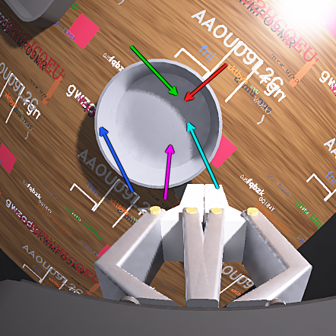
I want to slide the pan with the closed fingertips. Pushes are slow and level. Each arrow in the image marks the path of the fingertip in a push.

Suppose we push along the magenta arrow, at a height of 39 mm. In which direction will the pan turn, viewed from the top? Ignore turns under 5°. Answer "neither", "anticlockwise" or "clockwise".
anticlockwise
